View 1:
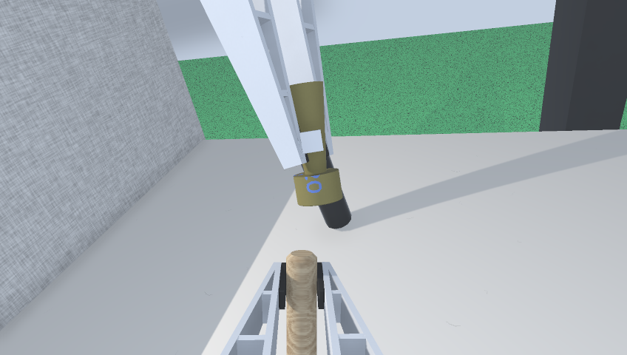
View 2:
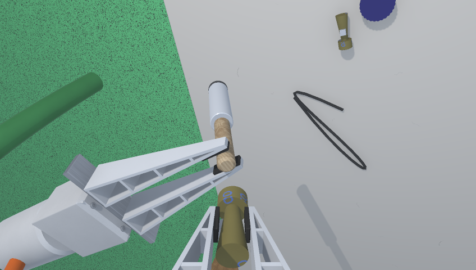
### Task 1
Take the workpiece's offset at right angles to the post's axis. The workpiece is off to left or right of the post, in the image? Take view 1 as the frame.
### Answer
Right
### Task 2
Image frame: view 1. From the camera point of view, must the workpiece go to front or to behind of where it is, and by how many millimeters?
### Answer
To behind, 2.1 mm
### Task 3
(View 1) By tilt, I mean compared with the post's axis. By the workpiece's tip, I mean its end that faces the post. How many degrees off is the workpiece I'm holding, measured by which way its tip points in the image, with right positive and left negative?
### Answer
9°
